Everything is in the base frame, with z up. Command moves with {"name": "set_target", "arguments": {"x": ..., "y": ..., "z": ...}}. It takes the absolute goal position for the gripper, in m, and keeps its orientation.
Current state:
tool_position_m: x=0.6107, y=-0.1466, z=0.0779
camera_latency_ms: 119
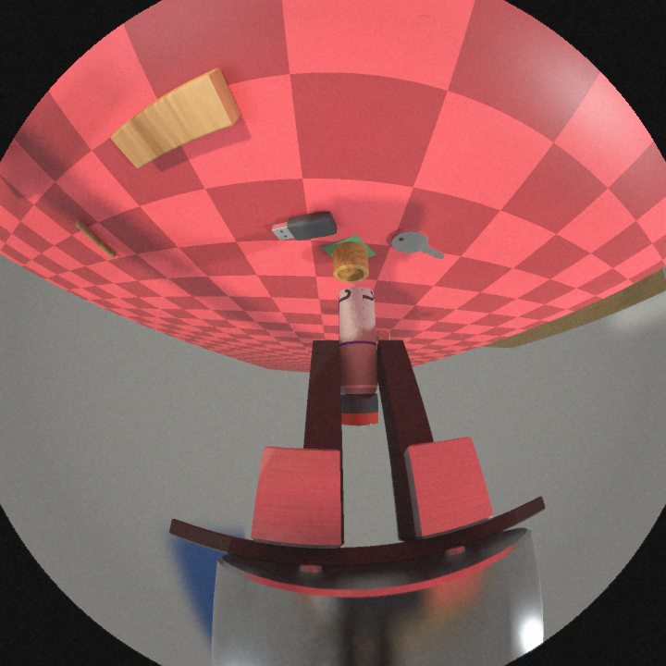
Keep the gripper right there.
{"name": "set_target", "arguments": {"x": 0.6107, "y": -0.1466, "z": 0.0779}}
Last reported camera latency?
119 ms
